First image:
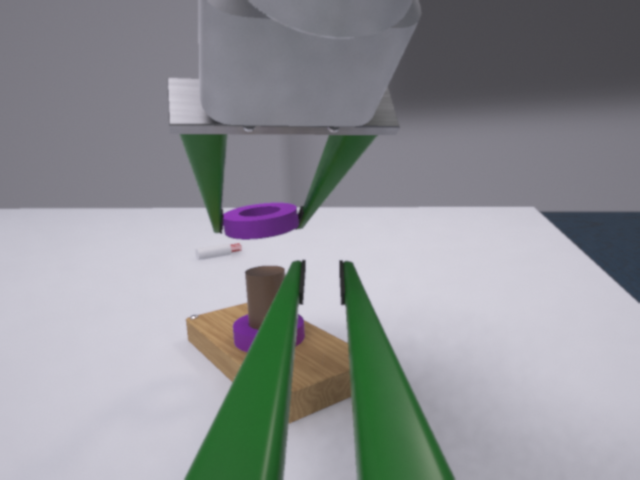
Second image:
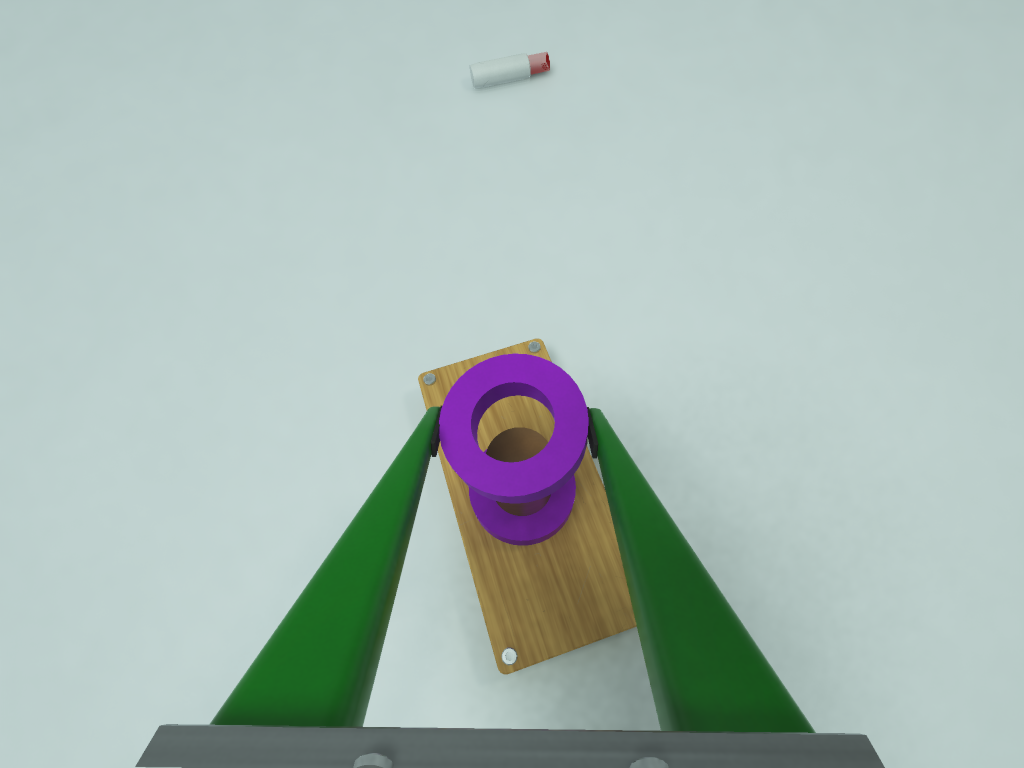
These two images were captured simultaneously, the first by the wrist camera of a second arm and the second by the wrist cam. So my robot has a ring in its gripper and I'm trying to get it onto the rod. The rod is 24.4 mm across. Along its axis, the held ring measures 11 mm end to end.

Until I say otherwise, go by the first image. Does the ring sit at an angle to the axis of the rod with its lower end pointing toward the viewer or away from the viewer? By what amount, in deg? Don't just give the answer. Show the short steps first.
If it were straight, the ring would be seen about 80° from end-on
It's seen about 75° from end-on
Its tail end leans 80 - 75 = 5° toward the viewer, so its lower end points away from the viewer
Answer: Away, 5°
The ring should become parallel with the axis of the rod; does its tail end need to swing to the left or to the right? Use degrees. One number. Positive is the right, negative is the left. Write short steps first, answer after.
Lower end at (261, 228)
10 mm back along its center line: (259, 212)
If it were straight, that would be at (260, 212)
The difference has a component of 1.0 px to the left
At about 1.71 px/mm, that's 1.0 / 1.71 = 0.6 mm
Its tail end leans asin(0.6 / 10) = 3° that way, so its lower end points to the right
Answer: 3
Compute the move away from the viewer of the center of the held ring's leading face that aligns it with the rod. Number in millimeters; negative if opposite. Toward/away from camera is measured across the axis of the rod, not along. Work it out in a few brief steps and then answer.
The first image: lower end at (261, 228), rod at (264, 270)
The second image: lower end at (516, 432), rod at (519, 459)
Let g be the gap along the axis, d the offset away from the first image's camera, and s the offset to the right in the first image
s ≈ 0.0 mm
In the first image it looks 24.9 mm out along the axis: 0.96 g + 0.27 d = 24.9
In the second image it looks 8.3 mm out along the axis: 0.33 g + 0.92 d - 0.23 s = 8.3
Solving: g = 26.0 mm, d = -0.3 mm
Answer: 0.3
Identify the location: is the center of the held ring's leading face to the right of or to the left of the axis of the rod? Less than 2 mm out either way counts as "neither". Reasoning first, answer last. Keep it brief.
Lower end at (261, 228), rod at (264, 270)
Gap along the axis ≈ 25.9 mm
Pushed straight on, it lands at (264, 270)
Its miss has a component of 0.0 px to the right
Scale that way ≈ 1.66 px/mm
Offset = 0.0 / 1.66 = 0.0 mm
Answer: neither
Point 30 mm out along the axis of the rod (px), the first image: (261, 221)
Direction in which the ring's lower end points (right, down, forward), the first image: [0.09, 0.95, 0.29]
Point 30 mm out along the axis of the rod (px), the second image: (516, 426)
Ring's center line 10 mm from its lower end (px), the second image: (512, 421)
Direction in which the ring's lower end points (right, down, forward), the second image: [0.12, 0.39, 0.91]
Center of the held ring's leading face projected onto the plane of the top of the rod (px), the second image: (519, 459)
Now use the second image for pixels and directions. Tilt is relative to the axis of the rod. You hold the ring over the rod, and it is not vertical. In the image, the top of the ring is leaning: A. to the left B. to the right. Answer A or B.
A
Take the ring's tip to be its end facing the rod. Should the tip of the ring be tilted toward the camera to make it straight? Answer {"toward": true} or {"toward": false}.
{"toward": true}
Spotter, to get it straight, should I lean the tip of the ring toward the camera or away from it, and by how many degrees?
Toward the camera, 3°
